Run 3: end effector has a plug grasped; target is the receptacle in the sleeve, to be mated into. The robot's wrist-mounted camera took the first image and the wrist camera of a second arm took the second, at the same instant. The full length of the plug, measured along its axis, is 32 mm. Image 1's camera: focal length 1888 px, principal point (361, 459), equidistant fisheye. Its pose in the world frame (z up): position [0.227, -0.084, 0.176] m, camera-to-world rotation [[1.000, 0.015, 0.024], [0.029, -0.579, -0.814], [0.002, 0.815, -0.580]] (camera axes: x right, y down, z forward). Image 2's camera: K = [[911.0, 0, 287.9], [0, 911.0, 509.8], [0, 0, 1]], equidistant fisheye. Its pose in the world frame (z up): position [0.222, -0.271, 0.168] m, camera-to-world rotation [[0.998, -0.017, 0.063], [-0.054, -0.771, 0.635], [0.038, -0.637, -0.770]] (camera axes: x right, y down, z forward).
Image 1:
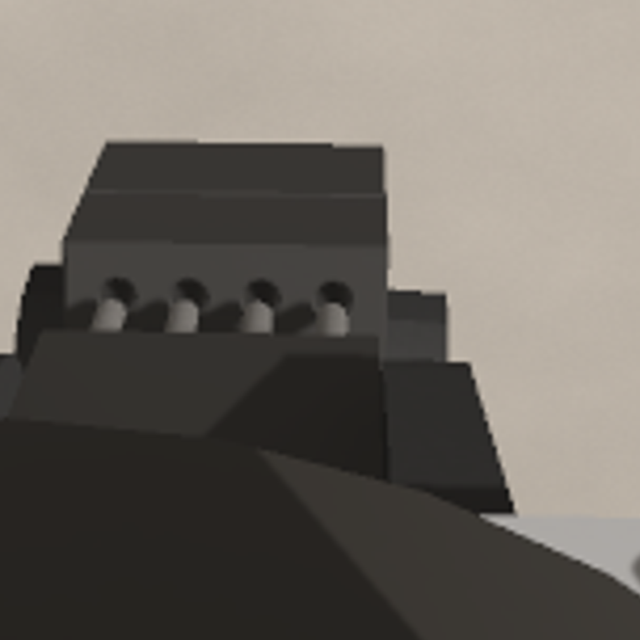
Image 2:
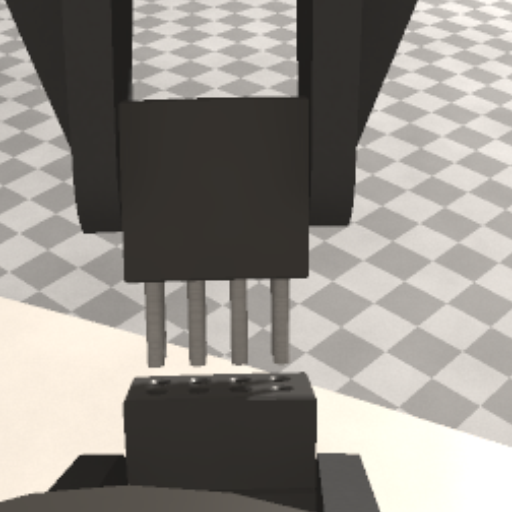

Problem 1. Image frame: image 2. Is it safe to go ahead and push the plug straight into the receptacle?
Yes. It's lined up and straight, so push it straight in.
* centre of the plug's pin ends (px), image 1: (221, 348)
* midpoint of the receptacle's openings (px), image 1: (224, 331)
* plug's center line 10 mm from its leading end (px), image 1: (211, 407)
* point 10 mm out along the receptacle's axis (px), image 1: (214, 387)
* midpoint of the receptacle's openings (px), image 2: (219, 385)
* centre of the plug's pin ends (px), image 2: (219, 359)
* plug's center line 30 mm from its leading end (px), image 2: (214, 115)
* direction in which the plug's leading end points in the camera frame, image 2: [0.01, 0.93, 0.37]
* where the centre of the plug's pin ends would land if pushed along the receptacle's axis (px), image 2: (219, 385)
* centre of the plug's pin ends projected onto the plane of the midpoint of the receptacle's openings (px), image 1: (224, 331)
